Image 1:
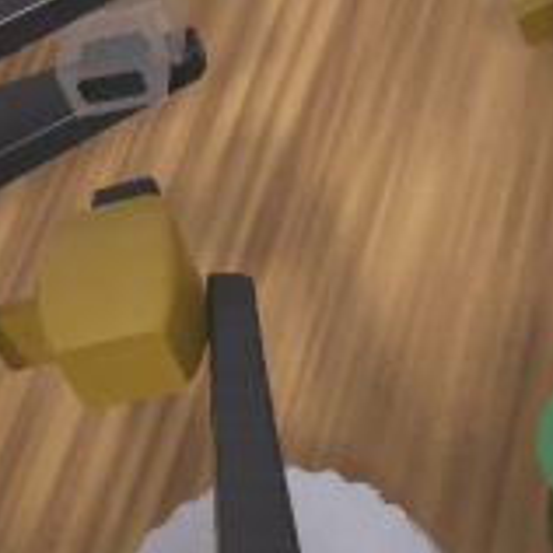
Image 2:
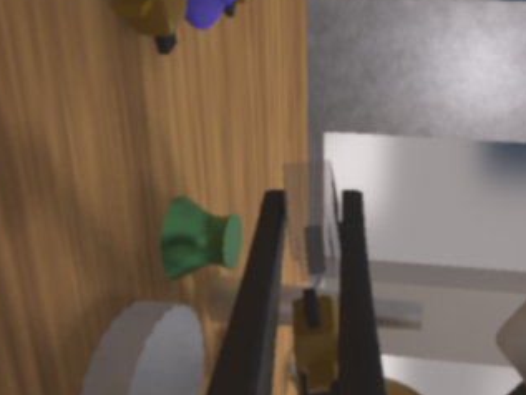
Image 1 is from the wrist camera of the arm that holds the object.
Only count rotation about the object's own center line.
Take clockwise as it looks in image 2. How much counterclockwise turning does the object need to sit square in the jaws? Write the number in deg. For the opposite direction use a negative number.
18

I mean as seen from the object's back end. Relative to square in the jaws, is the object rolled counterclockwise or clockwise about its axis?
Counterclockwise

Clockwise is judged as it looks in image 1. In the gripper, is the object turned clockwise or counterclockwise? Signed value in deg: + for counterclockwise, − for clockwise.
18

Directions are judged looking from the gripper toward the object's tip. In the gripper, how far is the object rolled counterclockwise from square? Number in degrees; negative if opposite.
18
